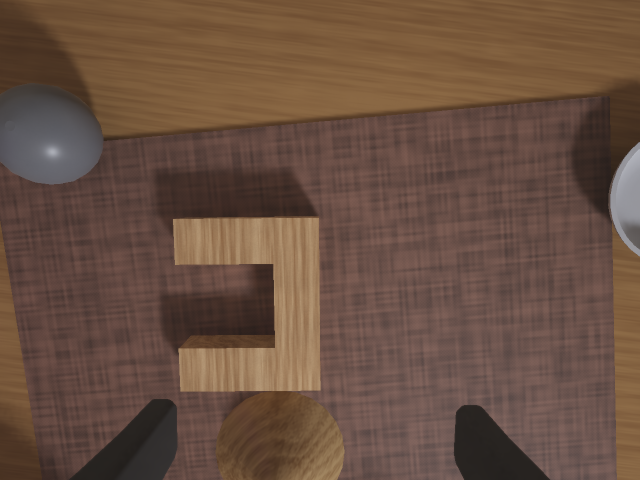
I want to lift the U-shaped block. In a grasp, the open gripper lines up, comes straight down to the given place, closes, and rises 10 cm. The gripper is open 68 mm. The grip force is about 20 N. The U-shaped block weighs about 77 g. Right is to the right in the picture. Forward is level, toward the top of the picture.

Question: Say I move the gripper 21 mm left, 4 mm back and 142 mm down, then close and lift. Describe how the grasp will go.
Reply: It's held firmly, and lifts cleanly.

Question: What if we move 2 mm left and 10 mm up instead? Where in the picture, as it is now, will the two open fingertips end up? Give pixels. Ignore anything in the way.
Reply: [149, 453] and [459, 459]

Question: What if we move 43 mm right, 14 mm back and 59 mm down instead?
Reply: [340, 376] and [512, 380]
